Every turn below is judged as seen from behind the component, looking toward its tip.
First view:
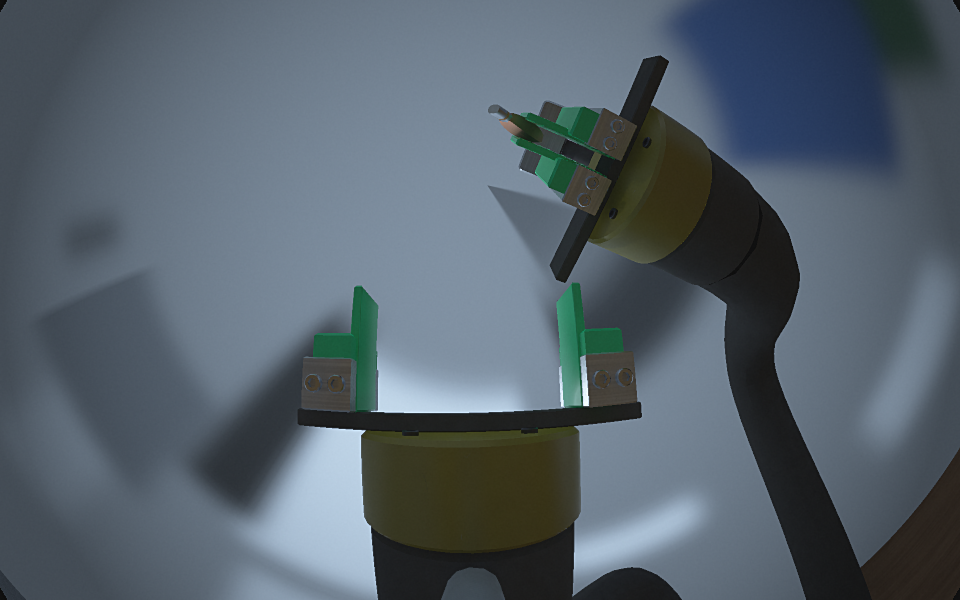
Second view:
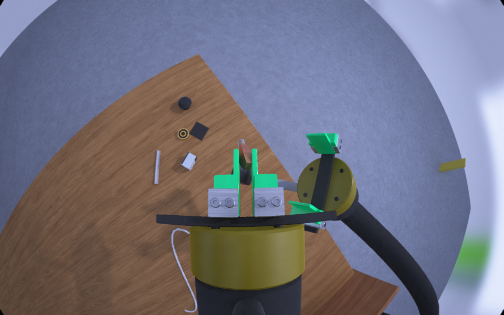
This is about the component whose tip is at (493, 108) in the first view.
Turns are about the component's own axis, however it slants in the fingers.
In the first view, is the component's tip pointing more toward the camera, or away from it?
toward
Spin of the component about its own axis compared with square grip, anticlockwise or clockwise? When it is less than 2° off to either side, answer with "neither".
clockwise
